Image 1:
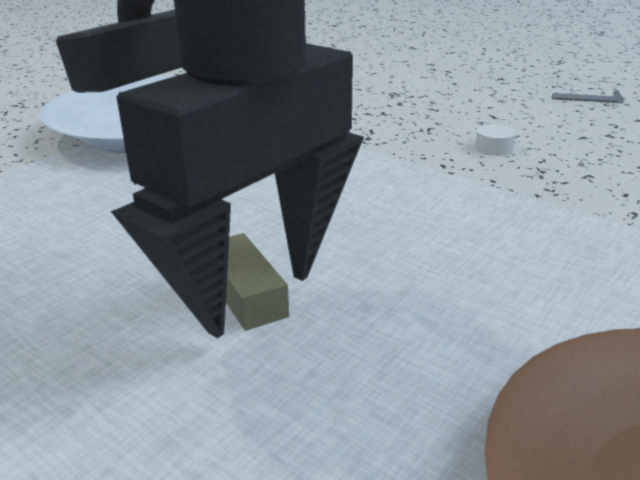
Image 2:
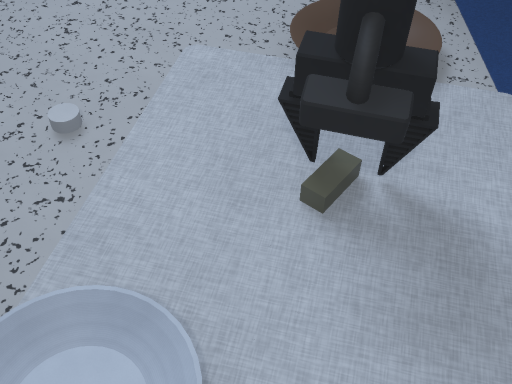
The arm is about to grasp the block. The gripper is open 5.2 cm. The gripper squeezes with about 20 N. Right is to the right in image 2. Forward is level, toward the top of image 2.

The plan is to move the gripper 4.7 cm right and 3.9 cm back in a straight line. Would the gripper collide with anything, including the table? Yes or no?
Yes
